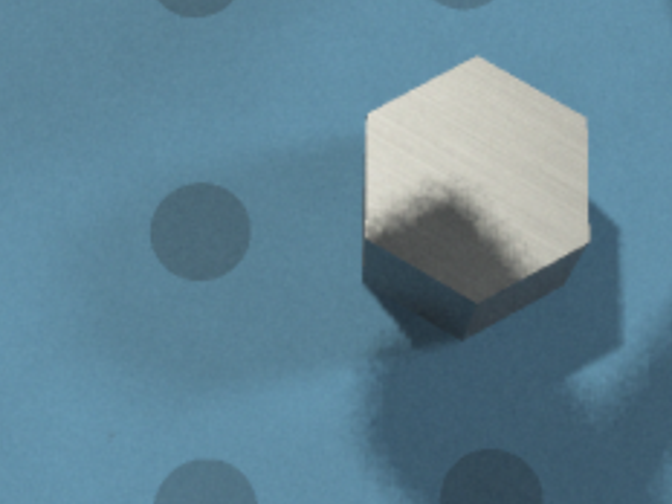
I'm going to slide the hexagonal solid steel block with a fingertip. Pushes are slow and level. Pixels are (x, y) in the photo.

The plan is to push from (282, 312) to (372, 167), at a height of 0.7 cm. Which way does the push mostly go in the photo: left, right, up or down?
up

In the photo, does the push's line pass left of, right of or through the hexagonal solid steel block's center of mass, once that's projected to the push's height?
Left of it

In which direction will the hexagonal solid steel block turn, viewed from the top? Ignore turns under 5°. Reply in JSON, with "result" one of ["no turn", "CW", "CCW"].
{"result": "CW"}
